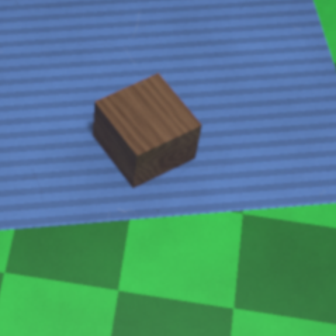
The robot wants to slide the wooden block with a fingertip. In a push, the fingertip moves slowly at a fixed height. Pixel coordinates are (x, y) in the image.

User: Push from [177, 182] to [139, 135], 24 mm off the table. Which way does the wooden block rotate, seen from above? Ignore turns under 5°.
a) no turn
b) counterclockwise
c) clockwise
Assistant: c
